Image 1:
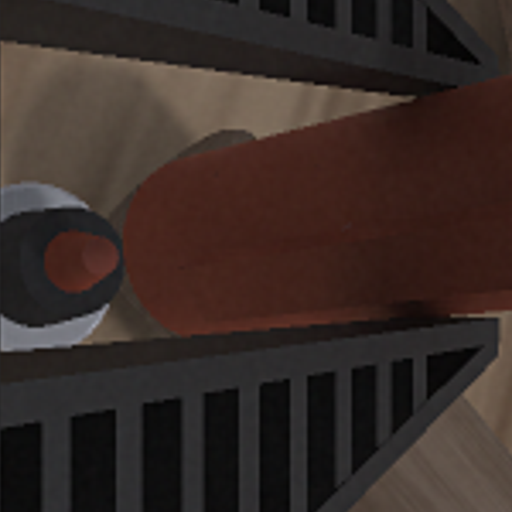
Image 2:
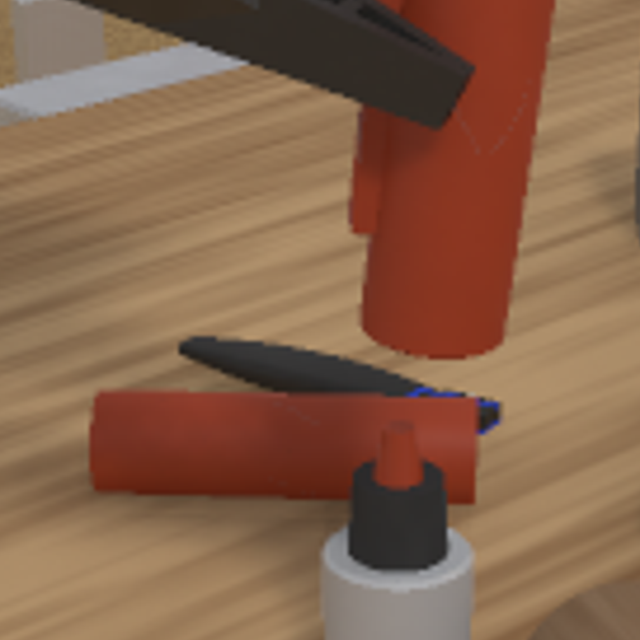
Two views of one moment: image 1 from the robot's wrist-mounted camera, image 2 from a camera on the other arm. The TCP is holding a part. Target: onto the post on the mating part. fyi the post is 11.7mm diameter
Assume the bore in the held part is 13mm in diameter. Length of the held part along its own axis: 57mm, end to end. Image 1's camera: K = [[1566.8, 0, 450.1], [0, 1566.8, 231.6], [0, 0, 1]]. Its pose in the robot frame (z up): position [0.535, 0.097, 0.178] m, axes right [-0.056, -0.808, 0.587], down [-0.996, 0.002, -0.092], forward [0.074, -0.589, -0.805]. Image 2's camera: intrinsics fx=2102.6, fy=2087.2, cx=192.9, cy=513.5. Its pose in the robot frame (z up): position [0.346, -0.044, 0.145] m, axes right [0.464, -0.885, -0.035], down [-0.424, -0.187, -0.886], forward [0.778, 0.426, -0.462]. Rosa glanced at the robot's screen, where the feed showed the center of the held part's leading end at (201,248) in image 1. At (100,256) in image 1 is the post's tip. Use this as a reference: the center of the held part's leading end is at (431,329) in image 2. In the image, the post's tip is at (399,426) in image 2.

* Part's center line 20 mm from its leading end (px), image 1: (344,223)
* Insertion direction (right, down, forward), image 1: [-0.59, 0.09, 0.80]
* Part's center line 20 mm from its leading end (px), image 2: (454,156)
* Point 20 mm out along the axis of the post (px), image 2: (401,261)
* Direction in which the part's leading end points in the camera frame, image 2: [-0.06, 0.87, 0.49]
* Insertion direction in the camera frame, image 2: [0.03, 0.89, 0.46]
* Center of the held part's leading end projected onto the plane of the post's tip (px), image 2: (429,433)
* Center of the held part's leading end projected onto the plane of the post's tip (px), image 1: (139,259)
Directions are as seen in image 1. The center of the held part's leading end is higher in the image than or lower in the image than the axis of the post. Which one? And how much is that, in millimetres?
1 mm lower
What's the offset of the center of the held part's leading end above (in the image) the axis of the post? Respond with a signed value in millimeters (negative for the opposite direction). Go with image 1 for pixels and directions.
-1
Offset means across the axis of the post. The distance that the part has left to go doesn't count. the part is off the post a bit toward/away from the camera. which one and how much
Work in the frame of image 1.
away, 4 mm
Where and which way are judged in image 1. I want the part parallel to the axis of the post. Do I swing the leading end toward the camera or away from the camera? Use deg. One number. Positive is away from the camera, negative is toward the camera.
6
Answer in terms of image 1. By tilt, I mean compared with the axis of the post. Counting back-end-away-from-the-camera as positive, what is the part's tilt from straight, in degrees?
6 degrees
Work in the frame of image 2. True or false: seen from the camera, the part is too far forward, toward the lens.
True
